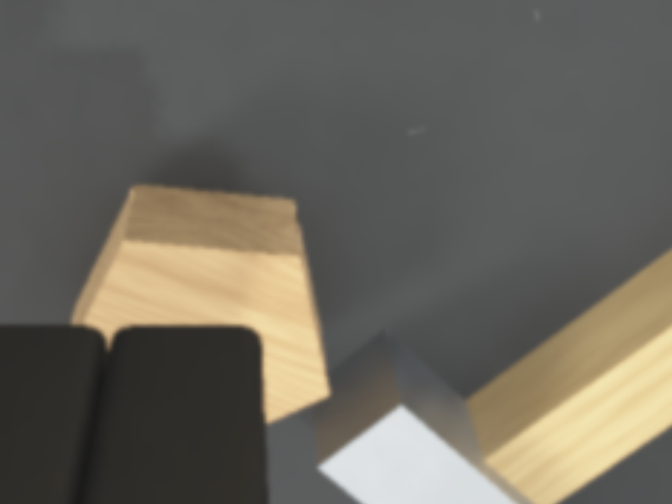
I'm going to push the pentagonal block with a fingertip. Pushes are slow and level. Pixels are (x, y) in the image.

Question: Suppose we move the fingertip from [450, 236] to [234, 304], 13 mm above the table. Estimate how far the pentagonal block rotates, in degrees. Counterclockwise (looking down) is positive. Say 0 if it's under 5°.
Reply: 0

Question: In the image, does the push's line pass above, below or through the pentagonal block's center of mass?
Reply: Through it

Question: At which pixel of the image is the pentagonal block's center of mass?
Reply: [201, 314]

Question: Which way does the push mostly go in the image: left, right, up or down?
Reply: left
